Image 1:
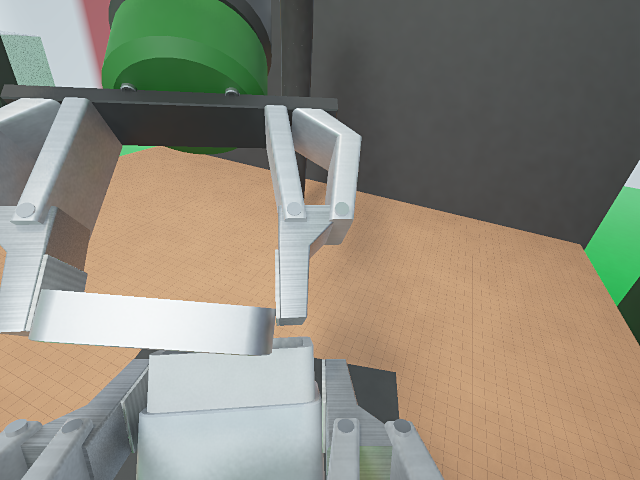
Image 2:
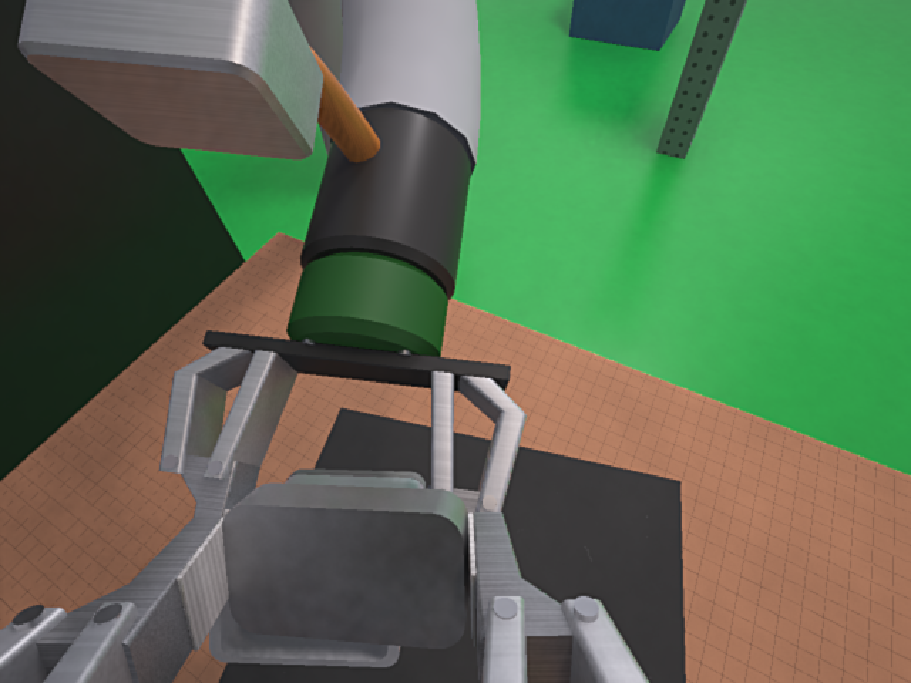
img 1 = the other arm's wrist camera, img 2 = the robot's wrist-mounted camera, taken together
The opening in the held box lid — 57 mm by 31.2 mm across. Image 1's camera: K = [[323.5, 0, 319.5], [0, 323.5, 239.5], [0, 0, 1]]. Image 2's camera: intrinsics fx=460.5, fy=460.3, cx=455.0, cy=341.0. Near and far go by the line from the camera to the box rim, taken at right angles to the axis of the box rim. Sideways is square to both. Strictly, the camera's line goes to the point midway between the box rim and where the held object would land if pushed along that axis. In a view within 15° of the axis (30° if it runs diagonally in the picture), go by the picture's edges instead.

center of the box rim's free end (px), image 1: [238, 344]
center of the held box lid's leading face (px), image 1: [169, 342]
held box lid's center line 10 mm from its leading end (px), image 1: [175, 308]
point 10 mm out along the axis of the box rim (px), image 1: [238, 317]
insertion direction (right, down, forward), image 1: [0.04, 0.99, -0.17]
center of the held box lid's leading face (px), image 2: [357, 547]
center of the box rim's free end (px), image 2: [304, 617]
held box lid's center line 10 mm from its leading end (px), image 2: [344, 570]
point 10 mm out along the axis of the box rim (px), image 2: [291, 643]
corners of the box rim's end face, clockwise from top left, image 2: [207, 566], [400, 572], [398, 667], [209, 661]
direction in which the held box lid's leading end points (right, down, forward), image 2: [0.13, -0.14, 0.98]
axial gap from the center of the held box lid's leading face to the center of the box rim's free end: 5.0 mm
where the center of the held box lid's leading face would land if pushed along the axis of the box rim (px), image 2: [361, 537]
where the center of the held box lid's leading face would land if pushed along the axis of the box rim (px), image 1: [169, 360]
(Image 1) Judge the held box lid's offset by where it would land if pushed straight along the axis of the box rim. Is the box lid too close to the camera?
Yes.
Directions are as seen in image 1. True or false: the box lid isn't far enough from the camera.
True
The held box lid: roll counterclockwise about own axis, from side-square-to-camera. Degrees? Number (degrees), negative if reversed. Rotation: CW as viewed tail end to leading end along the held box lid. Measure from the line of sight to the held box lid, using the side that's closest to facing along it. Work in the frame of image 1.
-16
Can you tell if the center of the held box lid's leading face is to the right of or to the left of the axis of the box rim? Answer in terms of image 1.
left
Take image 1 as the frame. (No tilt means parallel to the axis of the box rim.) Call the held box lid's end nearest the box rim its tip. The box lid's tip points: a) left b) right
a
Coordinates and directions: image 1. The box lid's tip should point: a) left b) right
b
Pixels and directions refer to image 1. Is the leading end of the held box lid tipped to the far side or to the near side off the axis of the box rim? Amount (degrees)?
near side, 1°
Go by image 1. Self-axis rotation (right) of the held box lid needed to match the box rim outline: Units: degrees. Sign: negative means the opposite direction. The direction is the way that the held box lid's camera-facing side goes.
-3
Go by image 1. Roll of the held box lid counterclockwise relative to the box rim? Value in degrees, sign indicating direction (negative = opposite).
3
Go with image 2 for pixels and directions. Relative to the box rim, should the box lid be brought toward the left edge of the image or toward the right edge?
It should be brought toward the left edge.
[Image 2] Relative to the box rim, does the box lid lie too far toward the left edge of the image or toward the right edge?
It lies too far toward the right edge.
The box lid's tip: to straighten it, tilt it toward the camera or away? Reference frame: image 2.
Away, by 5°.
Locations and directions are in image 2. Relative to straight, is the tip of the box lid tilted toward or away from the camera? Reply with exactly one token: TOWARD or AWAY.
TOWARD
